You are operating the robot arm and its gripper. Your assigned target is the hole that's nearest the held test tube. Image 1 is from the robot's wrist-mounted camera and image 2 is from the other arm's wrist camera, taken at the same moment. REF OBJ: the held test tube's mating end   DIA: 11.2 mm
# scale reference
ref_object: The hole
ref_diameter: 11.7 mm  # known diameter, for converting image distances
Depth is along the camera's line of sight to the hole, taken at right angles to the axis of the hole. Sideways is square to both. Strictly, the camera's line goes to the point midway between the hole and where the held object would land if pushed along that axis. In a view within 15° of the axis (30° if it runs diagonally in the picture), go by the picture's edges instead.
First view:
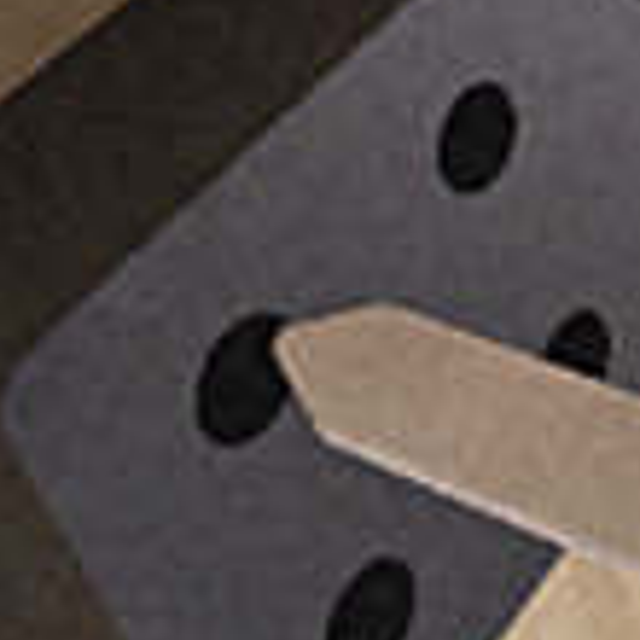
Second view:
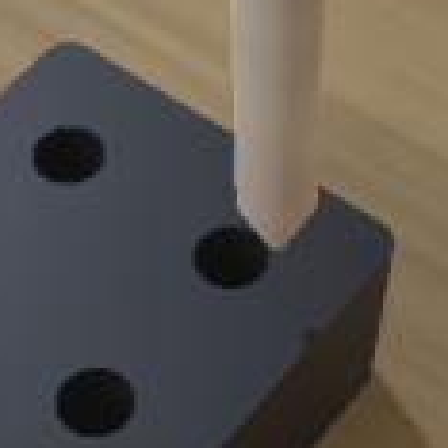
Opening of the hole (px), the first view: (248, 378)
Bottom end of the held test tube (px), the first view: (287, 343)
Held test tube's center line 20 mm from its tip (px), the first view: (446, 407)
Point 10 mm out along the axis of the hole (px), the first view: (318, 405)
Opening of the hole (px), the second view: (231, 256)
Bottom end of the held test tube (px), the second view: (277, 241)
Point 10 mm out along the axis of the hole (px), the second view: (232, 217)
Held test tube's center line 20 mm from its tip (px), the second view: (277, 150)
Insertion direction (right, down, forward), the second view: [0.01, 0.47, 0.88]
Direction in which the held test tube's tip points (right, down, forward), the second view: [0.04, 0.50, 0.87]
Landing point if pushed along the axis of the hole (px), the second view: (274, 282)
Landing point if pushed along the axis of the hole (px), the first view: (213, 316)

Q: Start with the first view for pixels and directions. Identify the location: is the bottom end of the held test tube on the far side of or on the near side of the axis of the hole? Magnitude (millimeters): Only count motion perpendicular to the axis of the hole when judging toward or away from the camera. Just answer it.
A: 7 mm to the near side

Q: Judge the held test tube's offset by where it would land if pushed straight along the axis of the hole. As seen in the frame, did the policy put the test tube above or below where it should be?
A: Above

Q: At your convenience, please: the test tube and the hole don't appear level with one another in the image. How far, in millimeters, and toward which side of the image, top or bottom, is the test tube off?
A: Toward the top, 4 mm

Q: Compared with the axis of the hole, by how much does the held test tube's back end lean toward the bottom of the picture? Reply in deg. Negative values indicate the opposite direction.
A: 1

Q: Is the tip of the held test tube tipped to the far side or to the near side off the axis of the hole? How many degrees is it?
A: 2 degrees to the near side

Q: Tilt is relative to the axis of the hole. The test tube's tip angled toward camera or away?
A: toward
